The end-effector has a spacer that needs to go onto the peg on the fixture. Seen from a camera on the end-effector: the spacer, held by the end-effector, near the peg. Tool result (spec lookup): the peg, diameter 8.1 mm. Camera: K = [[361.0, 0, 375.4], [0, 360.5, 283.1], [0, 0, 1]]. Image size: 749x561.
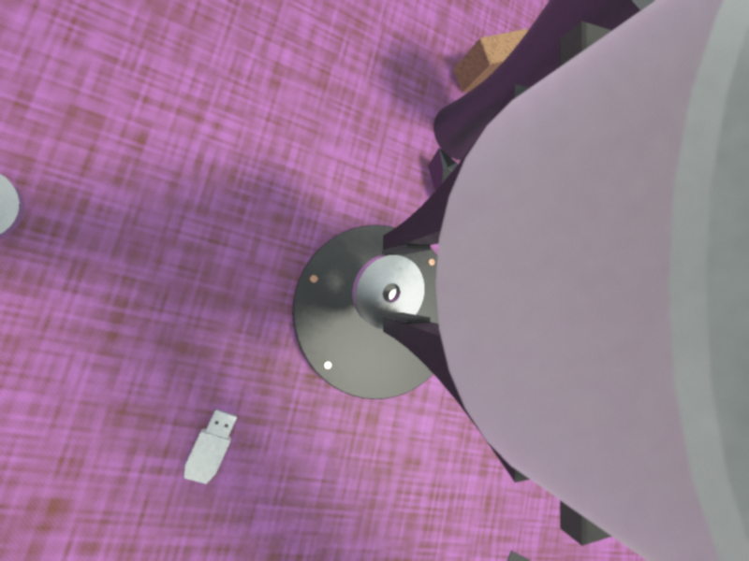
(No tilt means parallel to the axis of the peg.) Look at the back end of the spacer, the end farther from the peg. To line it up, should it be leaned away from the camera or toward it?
Toward it
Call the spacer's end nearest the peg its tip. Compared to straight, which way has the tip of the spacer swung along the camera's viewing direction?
Toward the camera
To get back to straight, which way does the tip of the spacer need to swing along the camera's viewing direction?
Away from the camera
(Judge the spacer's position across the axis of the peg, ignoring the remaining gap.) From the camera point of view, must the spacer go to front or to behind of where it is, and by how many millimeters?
To behind, 17.3 mm
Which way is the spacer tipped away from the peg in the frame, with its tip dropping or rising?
rising
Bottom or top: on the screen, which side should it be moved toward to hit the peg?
bottom
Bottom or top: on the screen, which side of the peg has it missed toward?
top
